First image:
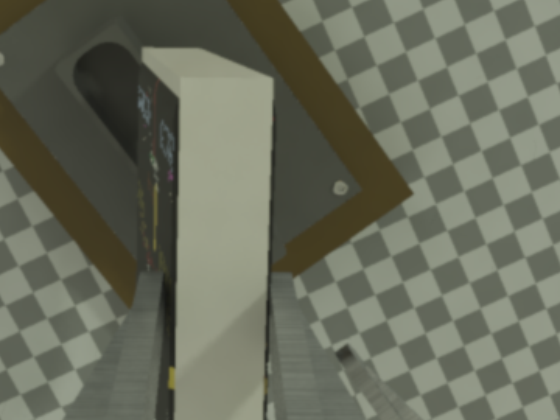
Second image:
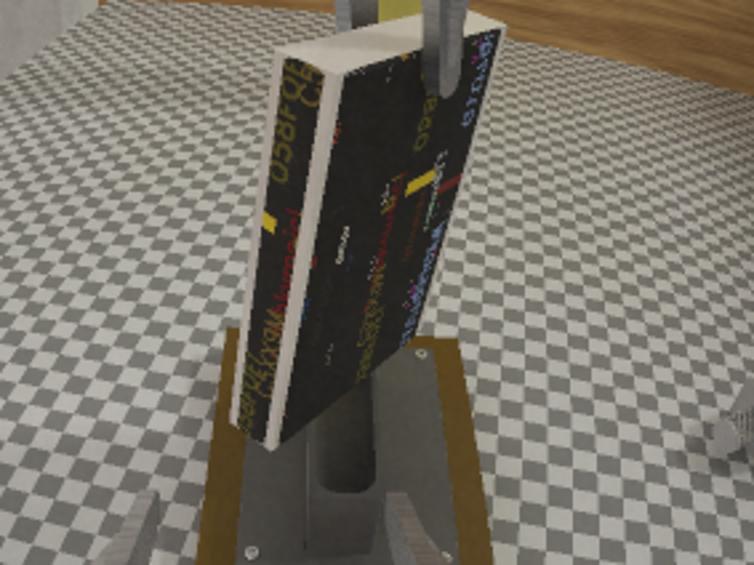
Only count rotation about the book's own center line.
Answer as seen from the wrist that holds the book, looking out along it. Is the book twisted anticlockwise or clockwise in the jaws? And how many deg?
clockwise, 0.8 deg
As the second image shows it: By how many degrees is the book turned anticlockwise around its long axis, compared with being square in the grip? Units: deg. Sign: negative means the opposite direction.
-0.8
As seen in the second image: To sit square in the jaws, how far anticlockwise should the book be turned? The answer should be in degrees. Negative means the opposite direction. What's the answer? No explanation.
0.8
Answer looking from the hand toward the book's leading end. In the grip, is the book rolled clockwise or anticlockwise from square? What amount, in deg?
clockwise, 0.8 deg
